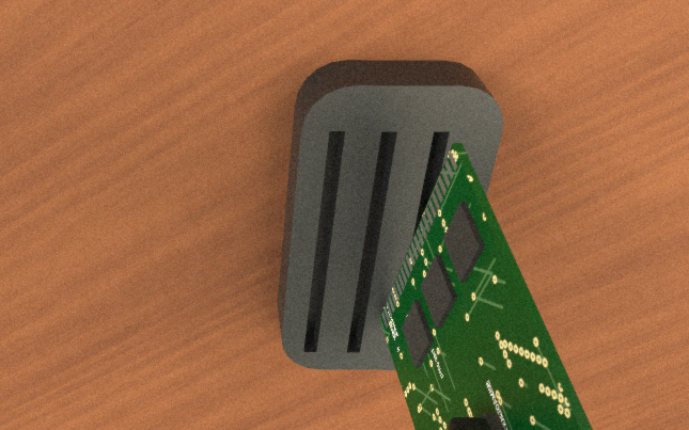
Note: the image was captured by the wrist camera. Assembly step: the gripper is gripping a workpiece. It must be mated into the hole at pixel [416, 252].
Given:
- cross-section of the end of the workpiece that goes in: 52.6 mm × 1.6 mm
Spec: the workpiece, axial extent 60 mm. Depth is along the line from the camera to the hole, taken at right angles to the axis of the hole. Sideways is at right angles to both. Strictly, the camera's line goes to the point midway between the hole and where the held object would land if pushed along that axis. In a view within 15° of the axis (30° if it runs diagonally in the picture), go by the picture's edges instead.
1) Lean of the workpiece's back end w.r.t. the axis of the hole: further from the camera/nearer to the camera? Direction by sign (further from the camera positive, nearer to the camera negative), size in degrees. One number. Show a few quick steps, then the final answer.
If it were straight, the workpiece would be seen about 36° from end-on
It's seen about 56° from end-on
Its back end leans 56 - 36 = 20° further from the camera, so its leading end points nearer to the camera
Answer: 20
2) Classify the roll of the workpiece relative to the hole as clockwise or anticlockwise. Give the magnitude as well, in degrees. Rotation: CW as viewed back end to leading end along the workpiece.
clockwise, 1°
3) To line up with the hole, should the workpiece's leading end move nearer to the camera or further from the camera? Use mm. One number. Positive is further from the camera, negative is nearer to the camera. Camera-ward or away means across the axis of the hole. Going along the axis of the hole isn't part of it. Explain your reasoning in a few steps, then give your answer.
Leading end at (414, 242), hole at (416, 252)
Gap along the axis ≈ 8.4 mm
Pushed straight in, it lands at (405, 218)
Its miss has a component of 35.9 px nearer to the camera
Scale that way ≈ 4.04 px/mm
Offset = 35.9 / 4.04 = 8.9 mm
Answer: 8.9
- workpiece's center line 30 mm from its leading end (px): (466, 379)
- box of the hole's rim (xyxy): [389, 131, 449, 352]
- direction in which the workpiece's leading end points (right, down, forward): [-0.14, -0.81, 0.56]
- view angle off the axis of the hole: 37°
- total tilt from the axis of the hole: 20°
